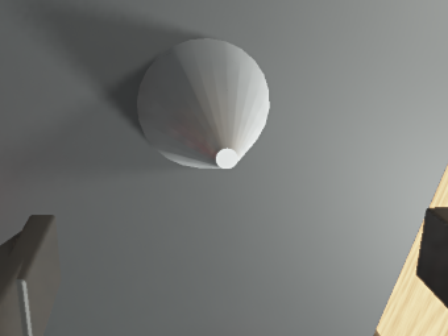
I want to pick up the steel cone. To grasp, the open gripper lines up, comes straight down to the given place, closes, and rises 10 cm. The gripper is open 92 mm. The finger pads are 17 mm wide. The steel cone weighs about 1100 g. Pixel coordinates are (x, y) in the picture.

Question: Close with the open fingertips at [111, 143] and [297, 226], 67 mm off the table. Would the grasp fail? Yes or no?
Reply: Yes
